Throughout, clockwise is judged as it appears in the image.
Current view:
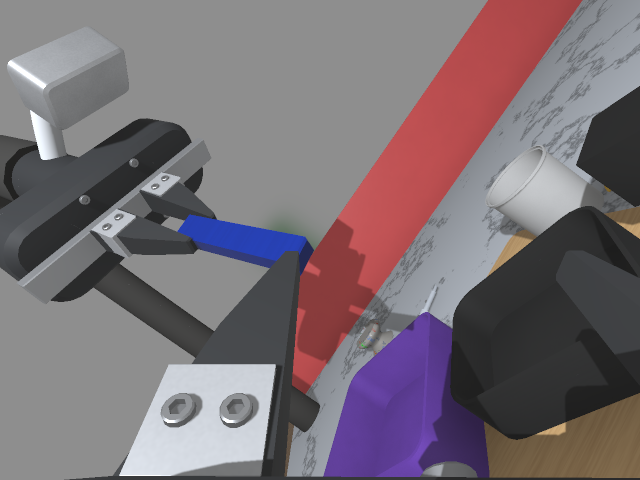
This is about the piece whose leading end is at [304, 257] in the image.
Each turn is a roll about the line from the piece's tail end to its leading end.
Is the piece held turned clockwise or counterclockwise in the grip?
Counterclockwise
